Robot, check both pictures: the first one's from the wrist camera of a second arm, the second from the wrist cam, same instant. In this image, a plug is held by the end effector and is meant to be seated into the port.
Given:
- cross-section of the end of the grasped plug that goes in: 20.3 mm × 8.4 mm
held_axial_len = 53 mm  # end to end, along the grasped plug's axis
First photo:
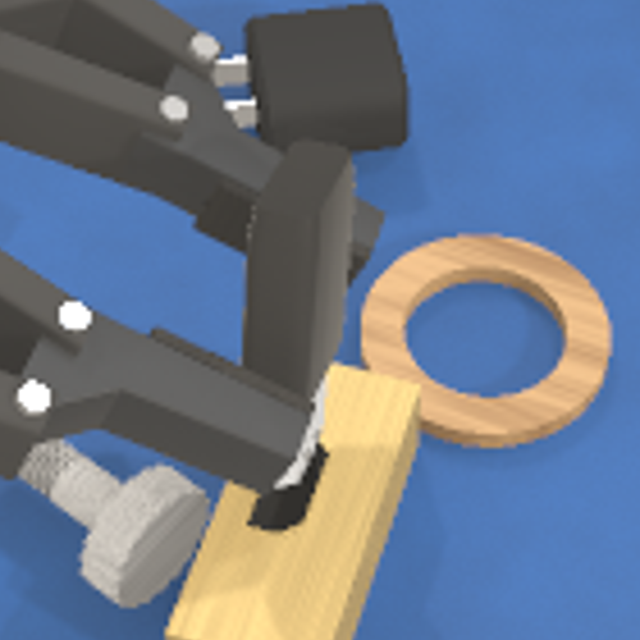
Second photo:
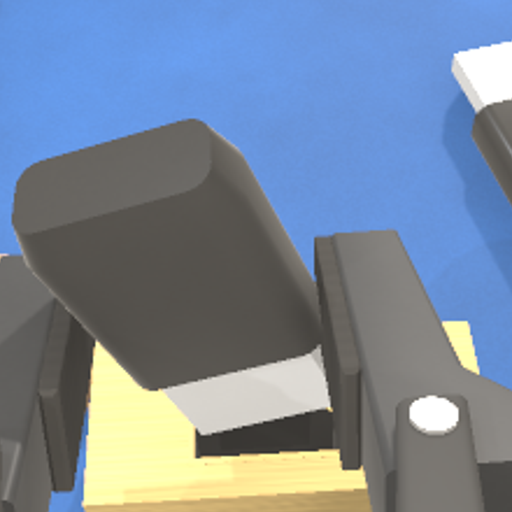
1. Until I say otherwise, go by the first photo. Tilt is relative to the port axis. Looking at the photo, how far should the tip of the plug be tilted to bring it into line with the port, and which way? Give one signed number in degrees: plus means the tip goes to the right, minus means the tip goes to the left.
5°

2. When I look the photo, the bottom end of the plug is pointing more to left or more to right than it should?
left

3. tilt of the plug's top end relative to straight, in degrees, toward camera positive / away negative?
-17°

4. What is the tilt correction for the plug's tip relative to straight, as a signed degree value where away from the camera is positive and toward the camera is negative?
+17°

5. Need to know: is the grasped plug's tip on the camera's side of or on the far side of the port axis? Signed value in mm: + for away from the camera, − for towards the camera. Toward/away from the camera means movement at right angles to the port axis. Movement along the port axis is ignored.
-1

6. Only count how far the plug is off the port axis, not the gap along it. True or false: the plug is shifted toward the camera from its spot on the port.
True
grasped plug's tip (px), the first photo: (286, 451)
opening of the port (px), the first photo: (291, 481)
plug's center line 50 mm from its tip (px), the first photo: (303, 193)
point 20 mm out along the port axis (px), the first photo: (288, 414)
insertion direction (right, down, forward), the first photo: [0.01, 0.63, 0.78]
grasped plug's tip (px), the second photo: (269, 392)
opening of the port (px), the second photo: (265, 425)
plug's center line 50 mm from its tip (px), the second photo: (121, 190)
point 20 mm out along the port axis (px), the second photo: (262, 355)
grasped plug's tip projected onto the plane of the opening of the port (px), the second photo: (270, 426)
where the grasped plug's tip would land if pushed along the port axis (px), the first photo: (288, 485)

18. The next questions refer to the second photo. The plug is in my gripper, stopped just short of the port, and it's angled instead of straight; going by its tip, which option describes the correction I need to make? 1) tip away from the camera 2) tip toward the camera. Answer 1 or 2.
2

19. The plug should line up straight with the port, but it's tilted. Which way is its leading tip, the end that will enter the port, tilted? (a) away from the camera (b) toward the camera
a
